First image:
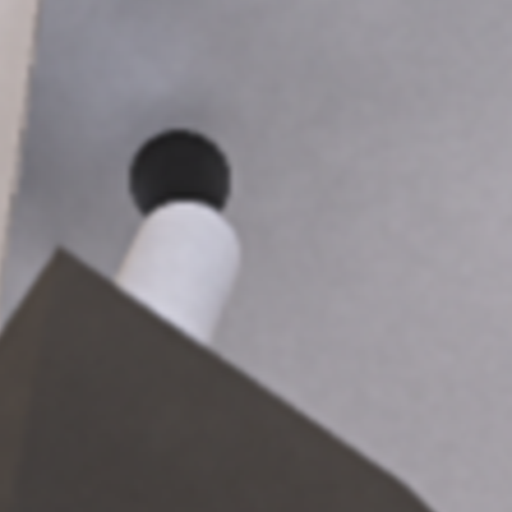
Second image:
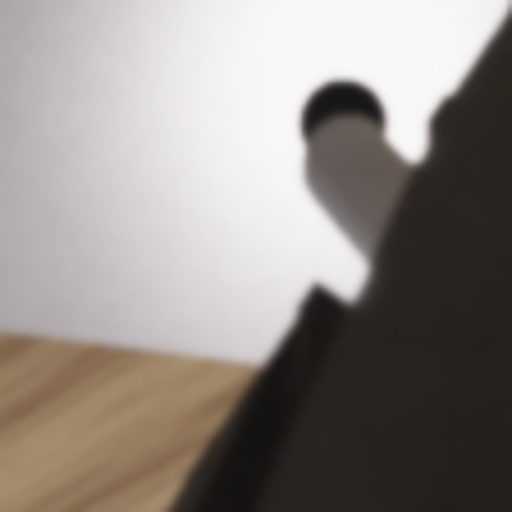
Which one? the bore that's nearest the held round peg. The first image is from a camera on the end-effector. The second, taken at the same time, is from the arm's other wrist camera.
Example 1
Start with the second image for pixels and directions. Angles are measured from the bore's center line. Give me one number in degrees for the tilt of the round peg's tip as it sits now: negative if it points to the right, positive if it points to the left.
+11°

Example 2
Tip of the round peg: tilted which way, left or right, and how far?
11° to the left

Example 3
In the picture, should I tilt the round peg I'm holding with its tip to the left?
No

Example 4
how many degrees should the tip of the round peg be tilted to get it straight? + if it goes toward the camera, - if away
+4°

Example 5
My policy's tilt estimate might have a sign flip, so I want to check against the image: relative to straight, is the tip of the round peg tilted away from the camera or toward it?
The tip is tilted away from the camera.

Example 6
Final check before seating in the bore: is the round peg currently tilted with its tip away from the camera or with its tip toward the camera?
It is tilted with its tip 4° away from the camera.

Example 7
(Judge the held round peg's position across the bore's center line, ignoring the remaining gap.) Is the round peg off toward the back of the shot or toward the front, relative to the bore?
Toward the front
